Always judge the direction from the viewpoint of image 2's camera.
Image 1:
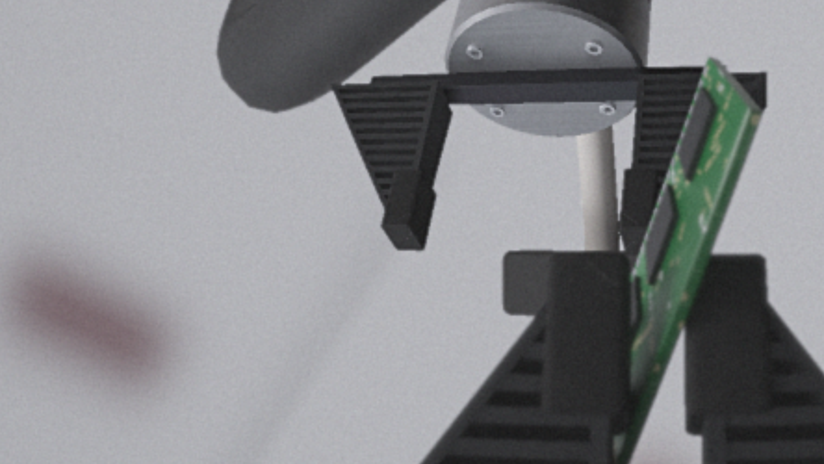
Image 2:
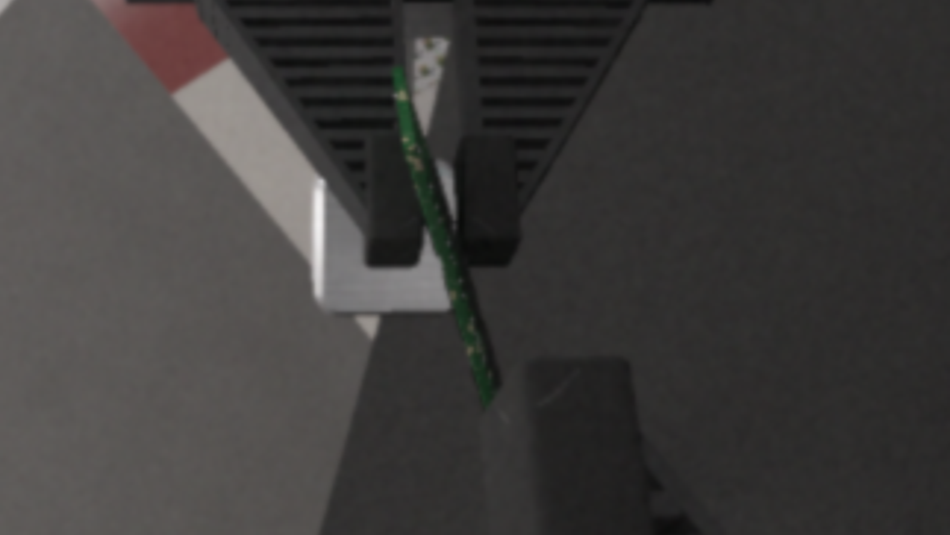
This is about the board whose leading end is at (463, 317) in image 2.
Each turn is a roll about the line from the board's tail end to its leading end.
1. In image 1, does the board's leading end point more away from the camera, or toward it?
away
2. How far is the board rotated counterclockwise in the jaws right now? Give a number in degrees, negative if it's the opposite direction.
19
